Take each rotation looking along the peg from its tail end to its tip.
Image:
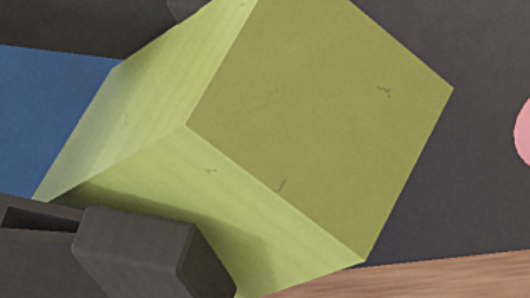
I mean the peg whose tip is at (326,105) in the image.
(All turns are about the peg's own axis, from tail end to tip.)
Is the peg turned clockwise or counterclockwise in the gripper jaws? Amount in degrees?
9 degrees counterclockwise
